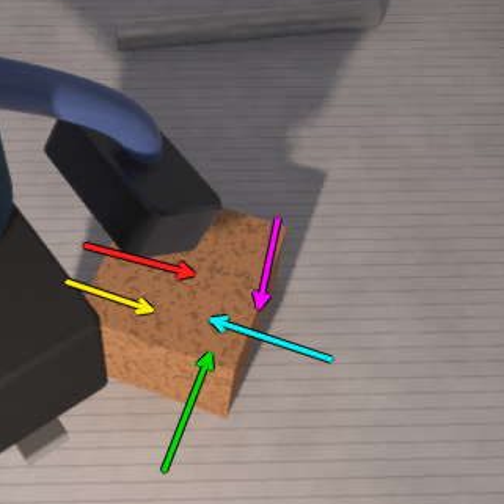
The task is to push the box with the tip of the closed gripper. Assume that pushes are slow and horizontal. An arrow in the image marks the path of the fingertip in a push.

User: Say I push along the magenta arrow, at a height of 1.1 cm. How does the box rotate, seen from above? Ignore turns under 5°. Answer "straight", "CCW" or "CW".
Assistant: CW
